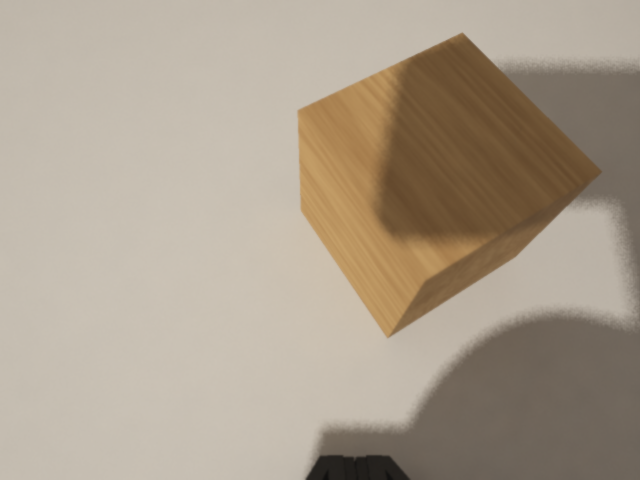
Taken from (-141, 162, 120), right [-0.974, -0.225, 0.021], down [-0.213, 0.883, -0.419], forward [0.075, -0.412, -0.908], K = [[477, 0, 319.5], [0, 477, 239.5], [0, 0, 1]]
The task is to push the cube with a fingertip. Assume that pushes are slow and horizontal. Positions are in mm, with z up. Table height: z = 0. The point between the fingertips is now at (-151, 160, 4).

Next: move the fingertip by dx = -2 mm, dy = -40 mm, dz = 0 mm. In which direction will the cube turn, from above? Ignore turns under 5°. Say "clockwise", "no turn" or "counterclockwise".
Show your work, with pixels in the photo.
The push goes from (354, 463) to (391, 293).
In the photo, it goes mostly up.
The center of mass is at (422, 194). Projected to the push's height, it's at (409, 226).
The push's line passes through the center of mass.
Pushing up, through the center of mass, slides it with almost no turn.
Answer: no turn

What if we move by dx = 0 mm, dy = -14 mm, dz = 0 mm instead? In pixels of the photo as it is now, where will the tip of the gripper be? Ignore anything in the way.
(366, 397)
